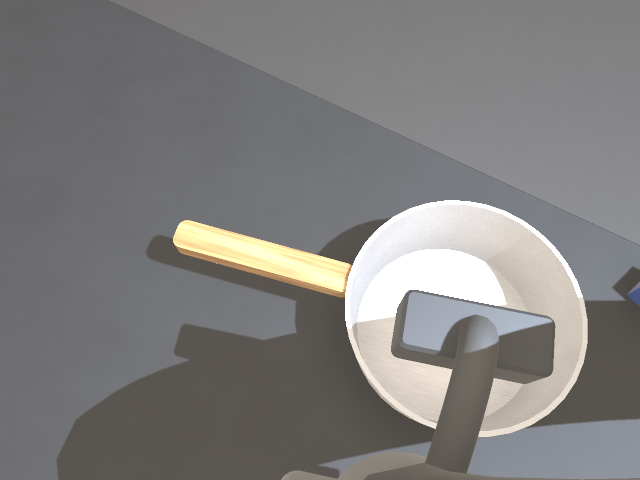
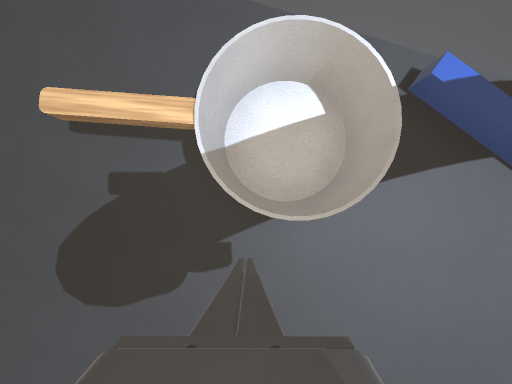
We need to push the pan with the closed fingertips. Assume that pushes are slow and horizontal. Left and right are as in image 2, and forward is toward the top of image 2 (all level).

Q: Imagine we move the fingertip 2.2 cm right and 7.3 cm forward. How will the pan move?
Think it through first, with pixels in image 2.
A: The push goes from [245, 262] to [270, 180].
In image 2, it goes mostly up.
The center of mass is at [281, 134]. Projected to the push's height, it's at [285, 125].
The push's line passes through the center of mass.
Pushing up, through the center of mass, slides it with almost no turn.
Answer: It slides along with almost no turn.
